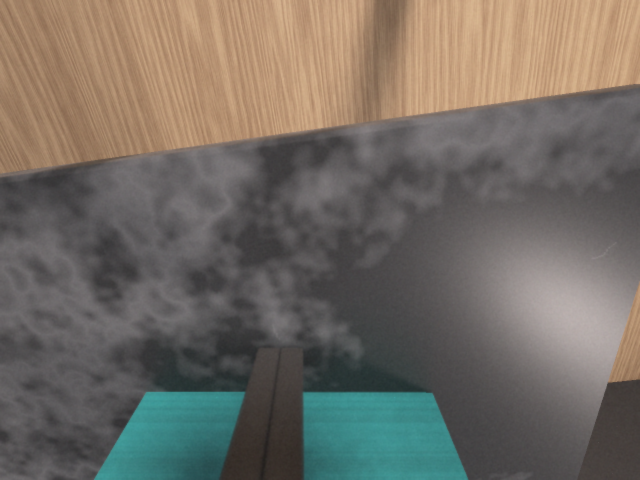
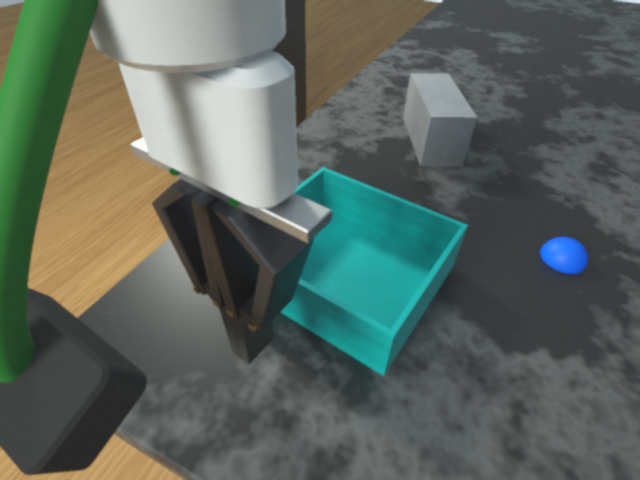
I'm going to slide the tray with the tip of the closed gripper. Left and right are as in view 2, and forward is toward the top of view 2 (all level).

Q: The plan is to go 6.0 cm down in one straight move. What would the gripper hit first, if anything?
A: The table
